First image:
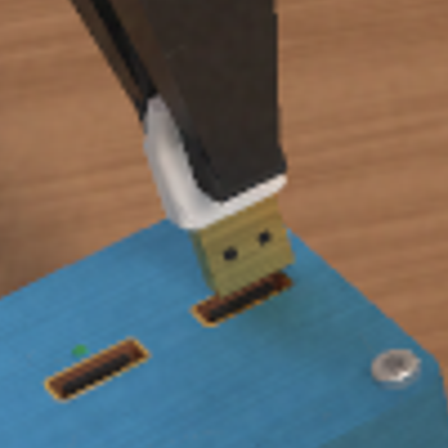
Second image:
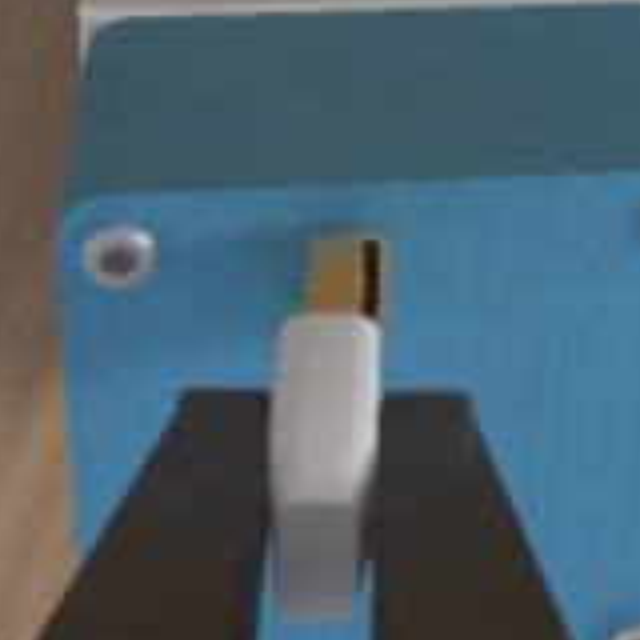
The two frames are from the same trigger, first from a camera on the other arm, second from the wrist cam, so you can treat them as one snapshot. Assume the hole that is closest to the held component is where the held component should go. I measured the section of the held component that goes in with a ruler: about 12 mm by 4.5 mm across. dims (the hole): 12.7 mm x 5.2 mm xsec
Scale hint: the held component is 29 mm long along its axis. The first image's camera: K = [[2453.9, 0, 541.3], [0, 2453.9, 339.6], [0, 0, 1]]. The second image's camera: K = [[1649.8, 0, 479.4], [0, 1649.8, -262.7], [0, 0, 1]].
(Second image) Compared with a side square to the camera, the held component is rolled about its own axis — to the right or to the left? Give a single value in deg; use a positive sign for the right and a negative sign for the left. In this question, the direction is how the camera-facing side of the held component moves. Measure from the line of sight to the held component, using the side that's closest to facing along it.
-2.3
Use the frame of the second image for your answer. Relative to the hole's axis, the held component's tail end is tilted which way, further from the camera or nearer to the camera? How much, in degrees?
Nearer, 0.7°
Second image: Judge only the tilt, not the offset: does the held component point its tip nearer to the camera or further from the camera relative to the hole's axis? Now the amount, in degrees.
Further, 0.7°
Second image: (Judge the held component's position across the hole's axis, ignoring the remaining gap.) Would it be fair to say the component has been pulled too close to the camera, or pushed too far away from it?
pulled
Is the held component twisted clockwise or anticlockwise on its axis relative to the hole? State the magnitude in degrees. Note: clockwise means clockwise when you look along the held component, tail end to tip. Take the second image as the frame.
Clockwise, 0.2°
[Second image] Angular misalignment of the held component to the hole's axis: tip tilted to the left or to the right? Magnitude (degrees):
Right, 5.4°
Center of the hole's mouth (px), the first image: (242, 296)
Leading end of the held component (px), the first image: (251, 275)
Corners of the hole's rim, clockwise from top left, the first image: (193, 308), (273, 268), (290, 284), (210, 325)
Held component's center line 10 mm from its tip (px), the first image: (231, 213)
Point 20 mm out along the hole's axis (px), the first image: (206, 177)
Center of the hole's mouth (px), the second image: (350, 297)
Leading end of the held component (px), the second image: (335, 286)
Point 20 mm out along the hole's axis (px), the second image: (364, 474)
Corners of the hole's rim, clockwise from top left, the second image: (321, 242), (380, 239), (377, 351), (320, 354)
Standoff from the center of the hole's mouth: 1.4 mm
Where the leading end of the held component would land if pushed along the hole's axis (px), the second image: (335, 275)
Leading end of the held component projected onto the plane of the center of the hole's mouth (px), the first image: (254, 283)
